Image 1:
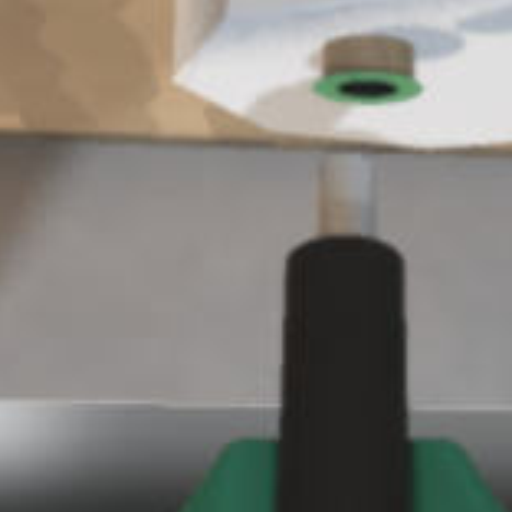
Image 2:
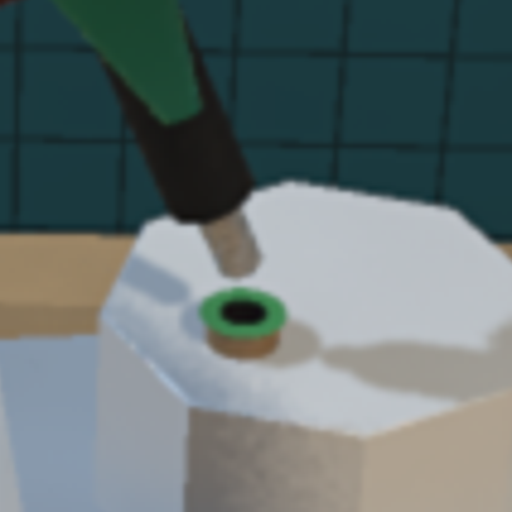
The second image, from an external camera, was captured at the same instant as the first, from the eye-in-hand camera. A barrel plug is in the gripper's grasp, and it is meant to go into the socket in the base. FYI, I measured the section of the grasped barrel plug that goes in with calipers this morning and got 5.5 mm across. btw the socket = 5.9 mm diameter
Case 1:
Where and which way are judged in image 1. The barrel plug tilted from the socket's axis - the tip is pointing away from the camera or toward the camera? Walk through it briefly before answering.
If it were straight, the barrel plug would be seen about 77° from end-on
It's seen about 54° from end-on
Its tail end leans 77 - 54 = 23° toward the camera, so its tip points away from the camera
Final answer: Away
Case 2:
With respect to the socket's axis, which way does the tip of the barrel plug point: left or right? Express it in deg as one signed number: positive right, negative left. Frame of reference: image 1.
-1
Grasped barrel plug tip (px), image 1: (345, 165)
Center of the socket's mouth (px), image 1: (367, 88)
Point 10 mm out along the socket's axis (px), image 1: (366, 192)
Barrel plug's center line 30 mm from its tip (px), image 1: (343, 465)
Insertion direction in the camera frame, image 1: [0.01, -0.99, 0.14]
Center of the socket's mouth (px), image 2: (243, 312)
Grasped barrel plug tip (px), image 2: (243, 269)
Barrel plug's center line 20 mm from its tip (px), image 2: (184, 135)
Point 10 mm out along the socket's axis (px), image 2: (247, 242)
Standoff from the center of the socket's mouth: 7.6 mm
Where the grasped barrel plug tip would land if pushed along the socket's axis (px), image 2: (239, 322)
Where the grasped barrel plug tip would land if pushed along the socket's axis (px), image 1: (347, 86)
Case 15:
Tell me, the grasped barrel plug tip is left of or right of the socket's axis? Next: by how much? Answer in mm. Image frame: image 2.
Left, 0.4 mm
